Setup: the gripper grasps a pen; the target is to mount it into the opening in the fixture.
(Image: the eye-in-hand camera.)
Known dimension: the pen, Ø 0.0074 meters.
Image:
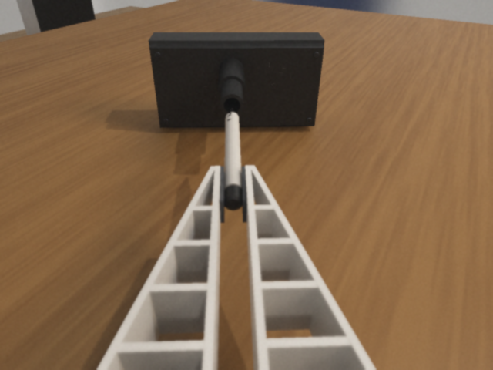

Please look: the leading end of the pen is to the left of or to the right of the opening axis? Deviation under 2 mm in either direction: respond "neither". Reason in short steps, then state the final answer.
Leading end at (231, 108), opening at (231, 105)
Gap along the axis ≈ 2.7 mm
Pushed straight in, it lands at (231, 107)
Its miss has a component of 0.1 px left
Scale that way ≈ 1.69 px/mm
Offset = 0.1 / 1.69 = 0.1 mm
Answer: neither

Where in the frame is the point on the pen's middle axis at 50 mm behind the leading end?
(232, 151)

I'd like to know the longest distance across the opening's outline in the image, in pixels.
16 px

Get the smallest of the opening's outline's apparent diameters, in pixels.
15 px

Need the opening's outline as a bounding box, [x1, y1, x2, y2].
[223, 97, 240, 113]

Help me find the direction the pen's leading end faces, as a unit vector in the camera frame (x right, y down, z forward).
[-0.04, -0.57, 0.82]

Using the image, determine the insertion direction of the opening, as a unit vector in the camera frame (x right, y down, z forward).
[-0.04, -0.57, 0.82]

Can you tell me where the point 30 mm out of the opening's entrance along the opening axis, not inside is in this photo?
(232, 128)
